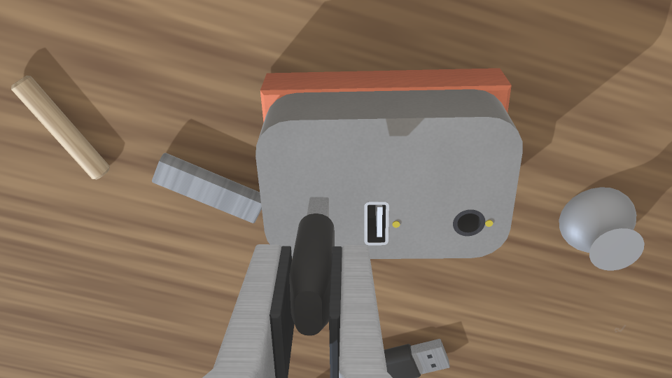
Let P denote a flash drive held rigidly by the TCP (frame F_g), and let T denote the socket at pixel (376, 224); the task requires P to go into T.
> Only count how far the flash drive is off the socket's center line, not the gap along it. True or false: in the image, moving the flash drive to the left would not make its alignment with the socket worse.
False
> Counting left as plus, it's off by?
14 mm
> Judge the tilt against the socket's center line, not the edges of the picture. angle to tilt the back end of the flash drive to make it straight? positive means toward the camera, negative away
-8°
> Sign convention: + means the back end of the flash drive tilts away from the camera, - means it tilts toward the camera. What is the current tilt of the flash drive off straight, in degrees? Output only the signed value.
-8
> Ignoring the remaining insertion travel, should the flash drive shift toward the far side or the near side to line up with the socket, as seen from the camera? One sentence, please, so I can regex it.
It should shift toward the far side.
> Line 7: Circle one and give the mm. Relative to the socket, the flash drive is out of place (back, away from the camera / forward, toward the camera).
Forward, toward the camera, 11 mm
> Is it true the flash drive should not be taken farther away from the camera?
No
